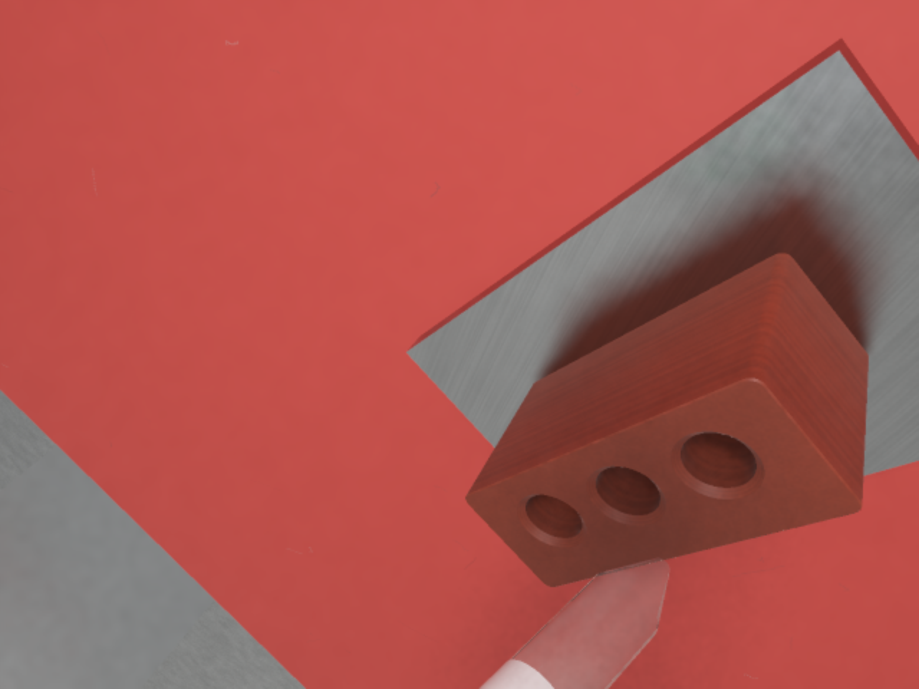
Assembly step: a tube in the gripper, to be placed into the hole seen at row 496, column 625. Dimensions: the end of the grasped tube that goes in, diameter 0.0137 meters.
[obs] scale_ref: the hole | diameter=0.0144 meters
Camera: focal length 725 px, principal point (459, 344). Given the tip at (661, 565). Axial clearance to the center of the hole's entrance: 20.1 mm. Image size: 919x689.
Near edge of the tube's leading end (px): (664, 560)
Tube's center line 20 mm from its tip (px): (598, 632)
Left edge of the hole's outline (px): (593, 484)
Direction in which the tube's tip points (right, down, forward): [0.71, -0.39, 0.59]
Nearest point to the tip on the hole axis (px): (598, 567)
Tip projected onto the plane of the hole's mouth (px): (684, 490)

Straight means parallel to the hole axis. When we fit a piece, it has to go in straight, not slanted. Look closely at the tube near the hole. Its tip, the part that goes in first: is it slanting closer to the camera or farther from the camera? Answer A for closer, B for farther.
B

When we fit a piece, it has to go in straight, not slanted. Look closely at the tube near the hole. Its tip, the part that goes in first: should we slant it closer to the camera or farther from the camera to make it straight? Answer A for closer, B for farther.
A

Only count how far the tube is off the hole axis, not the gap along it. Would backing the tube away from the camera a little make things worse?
No

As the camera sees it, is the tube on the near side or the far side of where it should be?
the near side

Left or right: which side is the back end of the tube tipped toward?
Left

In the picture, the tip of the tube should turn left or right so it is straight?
left
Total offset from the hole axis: 13.6 mm
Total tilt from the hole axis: 20°
